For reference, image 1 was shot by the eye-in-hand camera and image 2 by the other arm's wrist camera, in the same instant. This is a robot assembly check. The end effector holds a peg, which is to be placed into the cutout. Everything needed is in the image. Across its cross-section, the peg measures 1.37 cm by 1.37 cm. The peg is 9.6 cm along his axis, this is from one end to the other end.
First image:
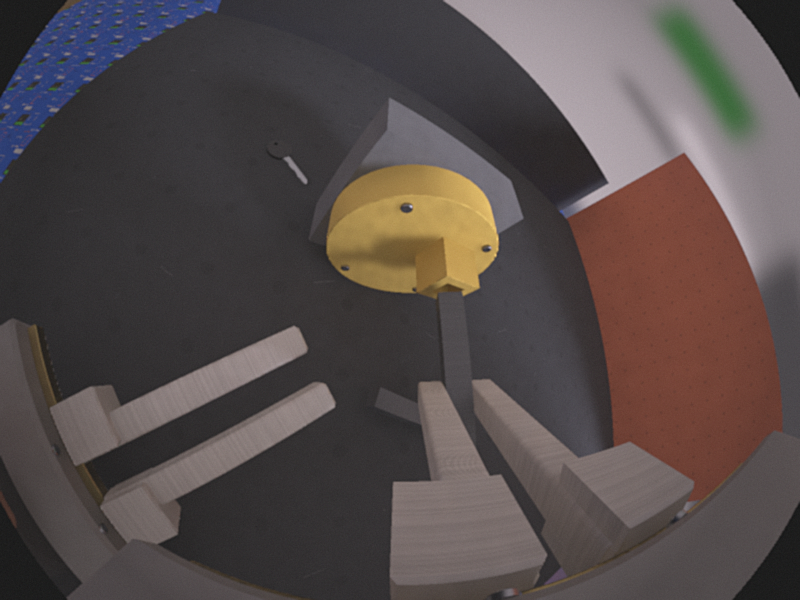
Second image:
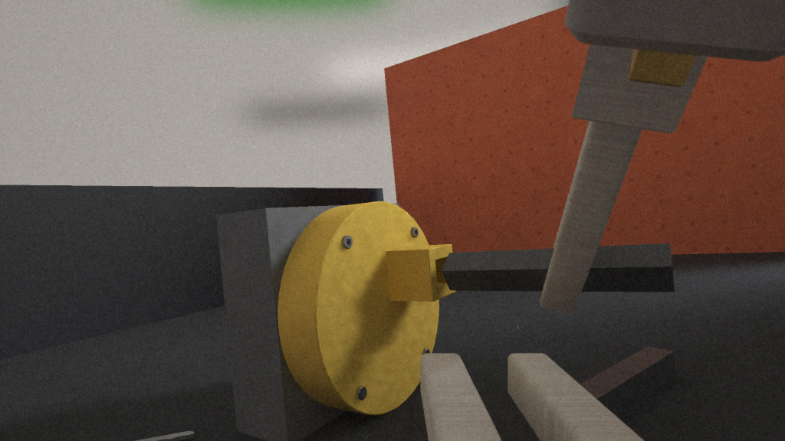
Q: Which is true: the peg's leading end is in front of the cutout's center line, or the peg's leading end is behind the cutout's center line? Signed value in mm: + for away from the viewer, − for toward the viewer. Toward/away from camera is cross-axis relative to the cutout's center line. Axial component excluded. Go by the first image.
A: 0
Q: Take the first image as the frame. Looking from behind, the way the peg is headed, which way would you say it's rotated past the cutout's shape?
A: Counterclockwise.
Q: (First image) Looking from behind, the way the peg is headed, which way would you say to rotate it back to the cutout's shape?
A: Clockwise.
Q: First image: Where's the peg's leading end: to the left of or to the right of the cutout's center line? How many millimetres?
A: 0 mm
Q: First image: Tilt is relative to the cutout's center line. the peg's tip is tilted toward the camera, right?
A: yes
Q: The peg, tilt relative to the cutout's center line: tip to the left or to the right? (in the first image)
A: Left
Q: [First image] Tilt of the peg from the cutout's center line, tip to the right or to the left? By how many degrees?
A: Left, 2 degrees
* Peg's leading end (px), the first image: (448, 296)
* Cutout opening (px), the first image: (448, 290)
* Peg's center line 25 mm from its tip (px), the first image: (452, 339)
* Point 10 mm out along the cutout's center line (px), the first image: (449, 306)
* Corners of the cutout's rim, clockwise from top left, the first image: (431, 292), (447, 283), (465, 289), (448, 297)
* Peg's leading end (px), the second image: (449, 271)
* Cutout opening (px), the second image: (443, 271)
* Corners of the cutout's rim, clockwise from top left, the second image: (435, 259), (448, 256), (450, 282), (437, 287)
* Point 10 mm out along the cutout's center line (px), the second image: (460, 271)
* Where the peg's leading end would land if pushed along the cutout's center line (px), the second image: (443, 271)
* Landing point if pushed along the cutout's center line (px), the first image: (448, 290)
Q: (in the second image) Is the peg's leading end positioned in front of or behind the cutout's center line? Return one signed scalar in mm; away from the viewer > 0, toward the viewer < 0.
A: 0
